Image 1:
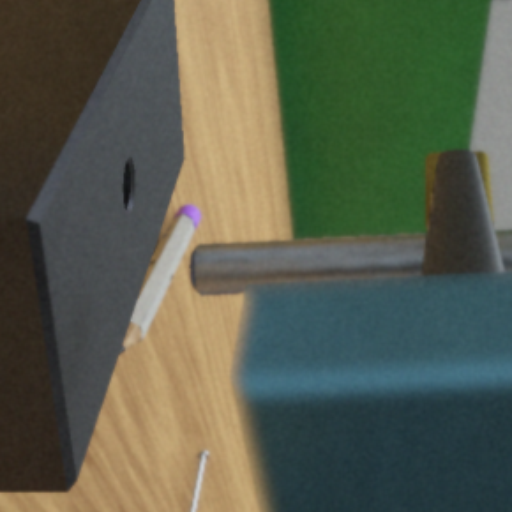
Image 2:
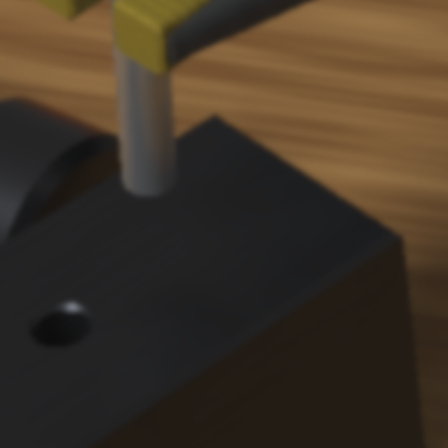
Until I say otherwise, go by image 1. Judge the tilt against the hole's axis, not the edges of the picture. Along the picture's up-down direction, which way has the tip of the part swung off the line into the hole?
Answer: Downward

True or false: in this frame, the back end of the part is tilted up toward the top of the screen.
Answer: True

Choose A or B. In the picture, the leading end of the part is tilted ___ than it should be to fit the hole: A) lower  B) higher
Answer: A

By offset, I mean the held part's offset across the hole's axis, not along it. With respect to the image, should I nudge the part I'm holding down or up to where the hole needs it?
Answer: up

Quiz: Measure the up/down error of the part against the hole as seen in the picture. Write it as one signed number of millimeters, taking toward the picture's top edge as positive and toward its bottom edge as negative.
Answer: -11.0 mm

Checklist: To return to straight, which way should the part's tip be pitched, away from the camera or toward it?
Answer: The tip should be pitched 3.8° toward the camera.

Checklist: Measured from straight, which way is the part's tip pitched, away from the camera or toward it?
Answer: The tip is pitched 3.8° away from the camera.

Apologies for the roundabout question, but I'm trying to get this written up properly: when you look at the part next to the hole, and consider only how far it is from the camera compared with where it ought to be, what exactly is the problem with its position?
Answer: It's too close to the camera

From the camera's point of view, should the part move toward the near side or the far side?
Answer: Toward the far side.
